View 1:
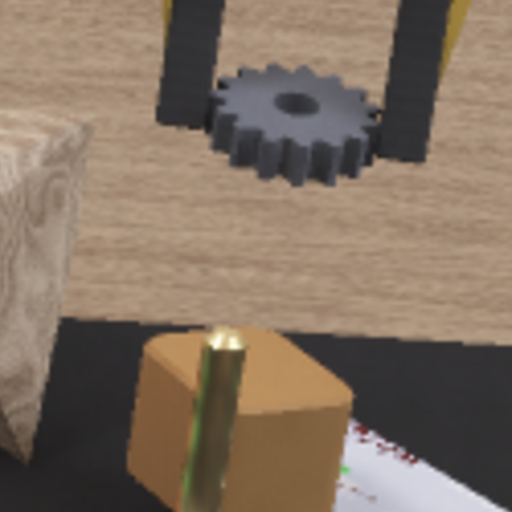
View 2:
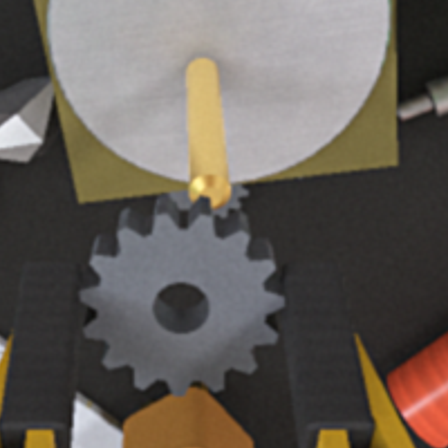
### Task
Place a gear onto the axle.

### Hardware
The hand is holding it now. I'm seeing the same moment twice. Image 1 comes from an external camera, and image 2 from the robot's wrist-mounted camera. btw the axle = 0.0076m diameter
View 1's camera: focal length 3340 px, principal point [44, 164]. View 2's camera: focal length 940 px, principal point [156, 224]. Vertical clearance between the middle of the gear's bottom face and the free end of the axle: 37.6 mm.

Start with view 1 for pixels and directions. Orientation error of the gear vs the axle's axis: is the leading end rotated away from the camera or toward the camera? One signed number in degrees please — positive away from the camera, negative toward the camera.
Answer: 10
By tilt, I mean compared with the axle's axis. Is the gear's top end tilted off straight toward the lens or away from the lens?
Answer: Toward the lens, 10 degrees.
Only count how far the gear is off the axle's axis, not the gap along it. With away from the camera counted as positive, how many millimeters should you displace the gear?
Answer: 7.7 mm
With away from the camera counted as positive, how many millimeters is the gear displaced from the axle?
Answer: -7.7 mm
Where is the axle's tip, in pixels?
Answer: [226, 332]
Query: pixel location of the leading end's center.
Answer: [289, 143]
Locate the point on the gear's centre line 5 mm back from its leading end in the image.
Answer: [294, 117]
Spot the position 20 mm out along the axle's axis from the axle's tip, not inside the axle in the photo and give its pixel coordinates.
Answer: [244, 222]
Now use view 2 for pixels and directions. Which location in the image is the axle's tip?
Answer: [210, 196]
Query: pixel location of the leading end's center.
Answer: [181, 284]
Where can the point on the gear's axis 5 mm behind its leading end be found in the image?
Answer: [181, 300]
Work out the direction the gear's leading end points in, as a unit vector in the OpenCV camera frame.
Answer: [0.03, -0.37, 0.93]
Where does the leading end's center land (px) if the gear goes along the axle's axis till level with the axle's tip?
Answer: [180, 160]
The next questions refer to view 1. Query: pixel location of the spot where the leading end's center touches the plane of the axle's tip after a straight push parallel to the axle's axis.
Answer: [254, 354]
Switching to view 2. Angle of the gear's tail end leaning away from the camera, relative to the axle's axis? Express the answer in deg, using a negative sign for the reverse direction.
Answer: -10
